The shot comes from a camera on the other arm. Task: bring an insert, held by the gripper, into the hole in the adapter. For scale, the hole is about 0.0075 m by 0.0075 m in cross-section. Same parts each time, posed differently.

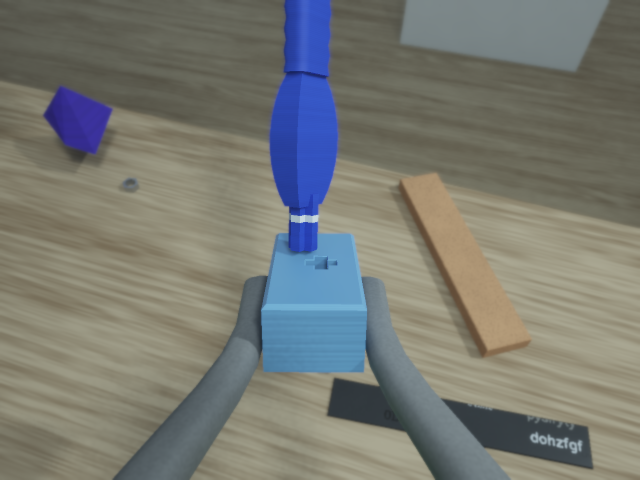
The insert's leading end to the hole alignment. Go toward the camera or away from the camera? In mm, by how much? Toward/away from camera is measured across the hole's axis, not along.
toward, 6 mm
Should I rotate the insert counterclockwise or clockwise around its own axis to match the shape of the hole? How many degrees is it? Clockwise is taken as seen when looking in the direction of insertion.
counterclockwise, 32°
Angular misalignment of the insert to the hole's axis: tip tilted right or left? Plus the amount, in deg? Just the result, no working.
left, 1°
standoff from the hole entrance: 1 mm

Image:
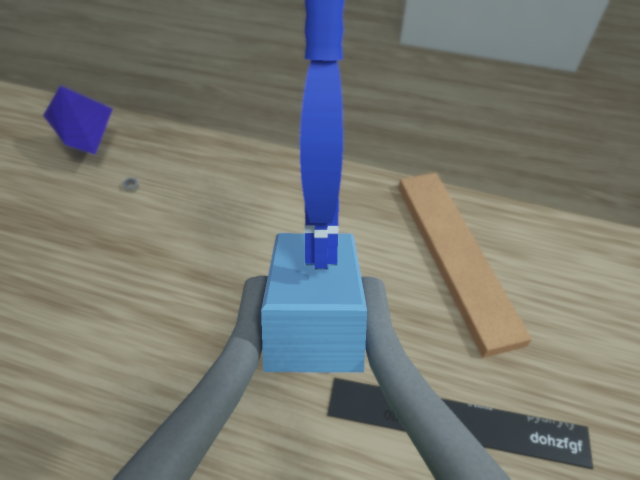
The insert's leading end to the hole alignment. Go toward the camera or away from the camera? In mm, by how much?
away, 11 mm
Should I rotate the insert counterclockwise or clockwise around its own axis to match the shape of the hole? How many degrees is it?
counterclockwise, 2°
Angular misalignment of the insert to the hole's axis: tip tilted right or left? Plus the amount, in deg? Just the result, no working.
0°
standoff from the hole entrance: 5 mm

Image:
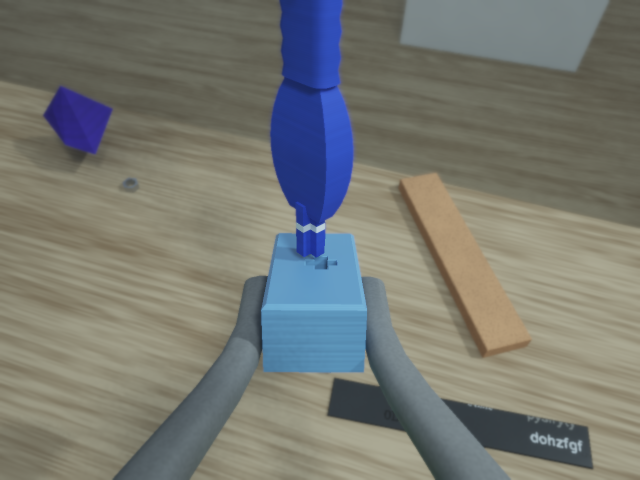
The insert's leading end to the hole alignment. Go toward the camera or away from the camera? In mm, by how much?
toward, 3 mm
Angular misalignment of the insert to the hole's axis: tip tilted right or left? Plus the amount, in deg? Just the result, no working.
0°
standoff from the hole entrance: 2 mm

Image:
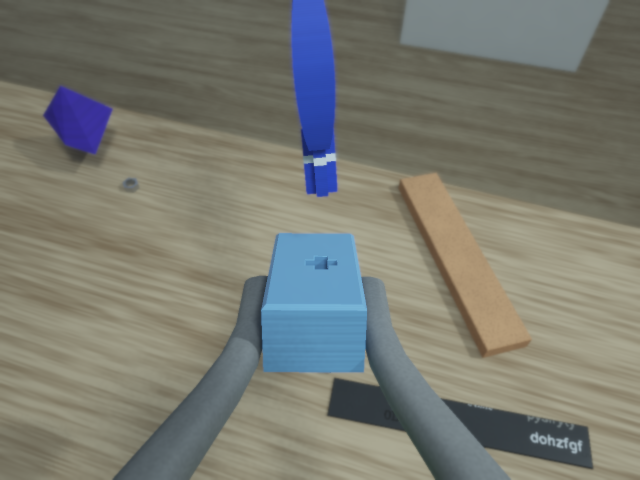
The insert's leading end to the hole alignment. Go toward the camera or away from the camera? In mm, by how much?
away, 2 mm
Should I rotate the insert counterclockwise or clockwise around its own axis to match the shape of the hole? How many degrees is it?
clockwise, 3°
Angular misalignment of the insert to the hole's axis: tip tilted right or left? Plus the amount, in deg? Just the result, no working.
right, 5°
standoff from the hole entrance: 18 mm

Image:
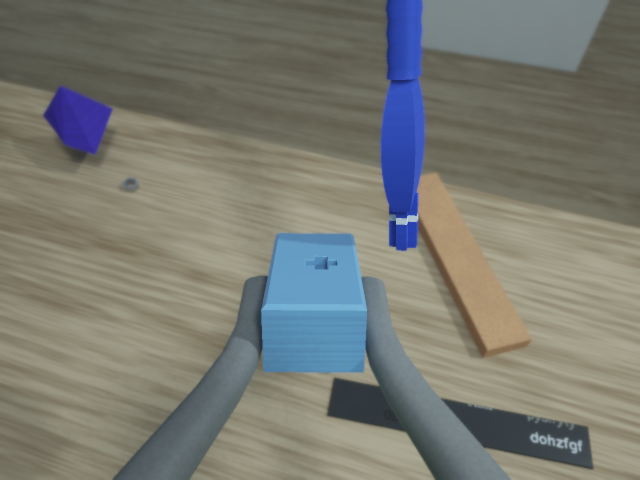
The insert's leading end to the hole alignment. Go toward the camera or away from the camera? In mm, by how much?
toward, 12 mm
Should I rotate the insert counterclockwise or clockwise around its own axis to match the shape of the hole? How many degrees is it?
counterclockwise, 17°
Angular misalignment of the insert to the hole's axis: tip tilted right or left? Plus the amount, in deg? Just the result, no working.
right, 4°
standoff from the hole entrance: 0 mm

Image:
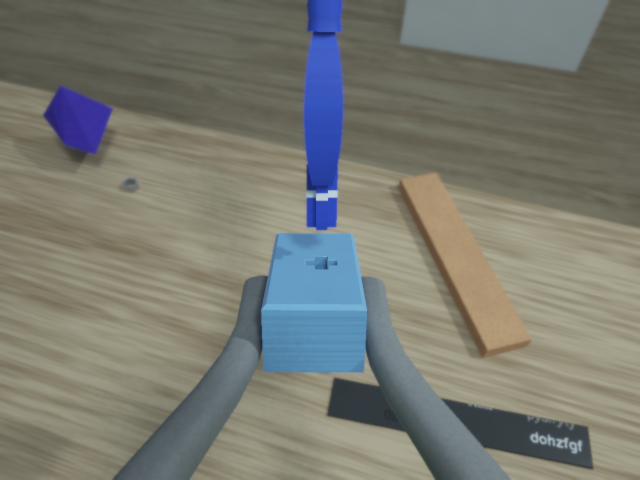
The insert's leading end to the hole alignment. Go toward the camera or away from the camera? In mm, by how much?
0 mm
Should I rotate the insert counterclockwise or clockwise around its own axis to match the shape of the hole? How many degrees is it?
0°
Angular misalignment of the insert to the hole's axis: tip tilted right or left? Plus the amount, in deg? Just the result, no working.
0°
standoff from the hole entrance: 9 mm

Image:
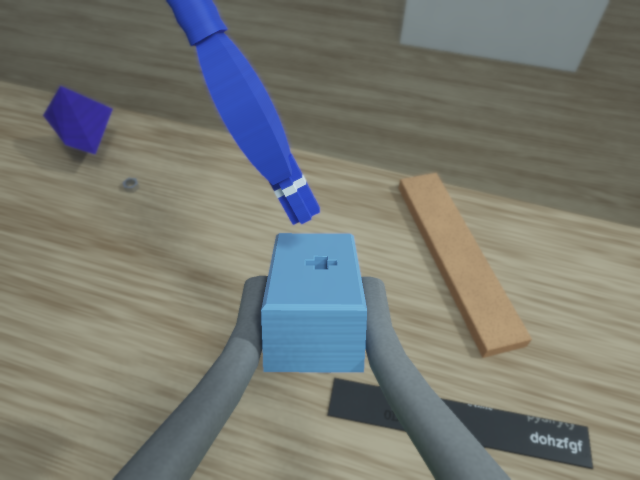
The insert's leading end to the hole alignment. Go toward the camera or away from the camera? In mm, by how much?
away, 3 mm
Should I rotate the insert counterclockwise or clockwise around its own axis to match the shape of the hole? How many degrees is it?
0°
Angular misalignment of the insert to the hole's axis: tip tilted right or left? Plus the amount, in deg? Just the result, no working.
right, 27°
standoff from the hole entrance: 13 mm

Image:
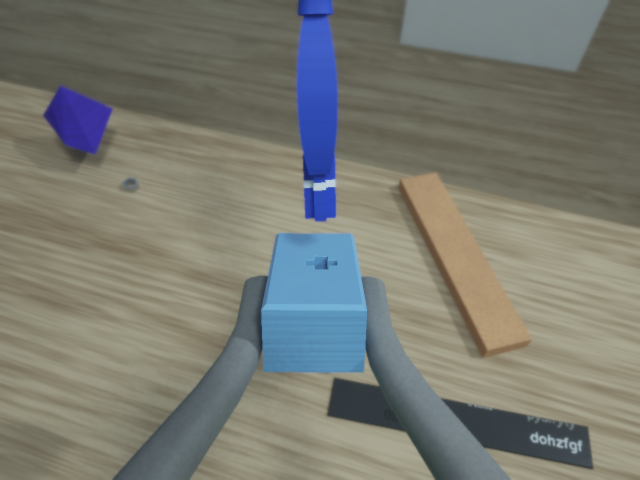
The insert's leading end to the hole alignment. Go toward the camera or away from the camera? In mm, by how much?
away, 3 mm
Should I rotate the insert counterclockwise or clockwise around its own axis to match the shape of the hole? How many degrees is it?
0°
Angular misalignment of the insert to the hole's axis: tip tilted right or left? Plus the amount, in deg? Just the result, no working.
right, 2°
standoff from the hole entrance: 13 mm
